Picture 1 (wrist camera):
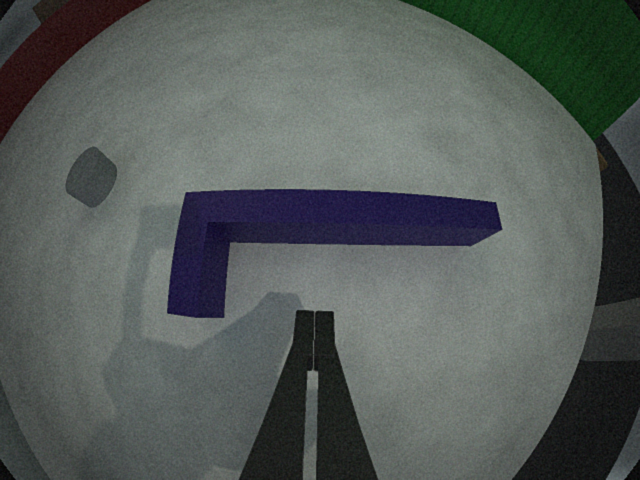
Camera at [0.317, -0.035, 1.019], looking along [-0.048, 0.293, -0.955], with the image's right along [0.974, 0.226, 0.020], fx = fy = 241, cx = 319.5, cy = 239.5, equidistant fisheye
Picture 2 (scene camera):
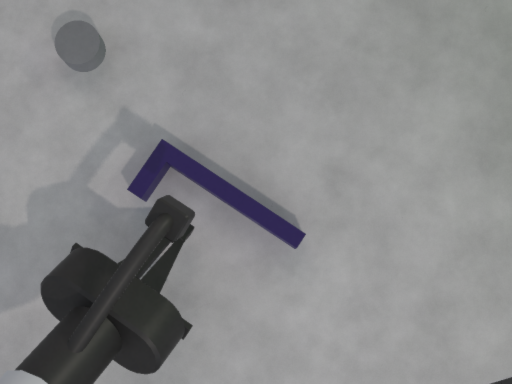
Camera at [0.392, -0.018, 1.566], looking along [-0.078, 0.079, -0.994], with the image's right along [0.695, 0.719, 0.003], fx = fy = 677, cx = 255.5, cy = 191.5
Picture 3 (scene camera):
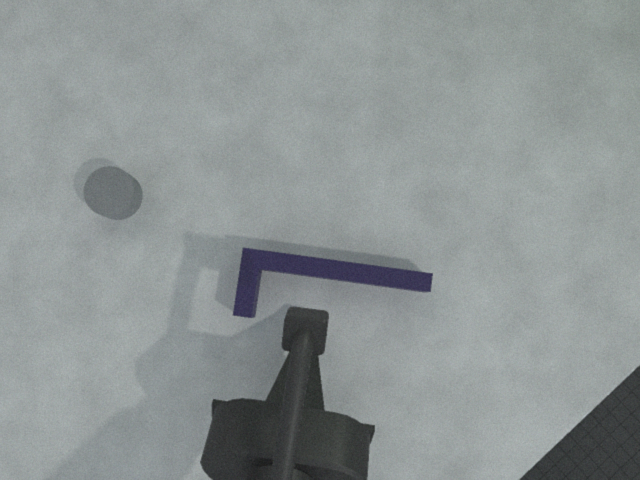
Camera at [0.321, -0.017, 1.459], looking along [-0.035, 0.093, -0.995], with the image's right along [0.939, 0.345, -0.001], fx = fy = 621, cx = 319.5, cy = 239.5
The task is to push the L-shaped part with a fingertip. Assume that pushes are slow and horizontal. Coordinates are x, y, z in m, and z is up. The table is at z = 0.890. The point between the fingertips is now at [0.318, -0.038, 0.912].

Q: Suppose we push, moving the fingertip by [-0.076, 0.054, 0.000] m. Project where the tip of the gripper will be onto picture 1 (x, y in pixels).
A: [204, 181]

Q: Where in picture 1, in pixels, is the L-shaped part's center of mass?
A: [319, 231]

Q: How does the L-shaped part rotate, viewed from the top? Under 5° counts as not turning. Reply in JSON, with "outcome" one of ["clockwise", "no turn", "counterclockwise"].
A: {"outcome": "clockwise"}
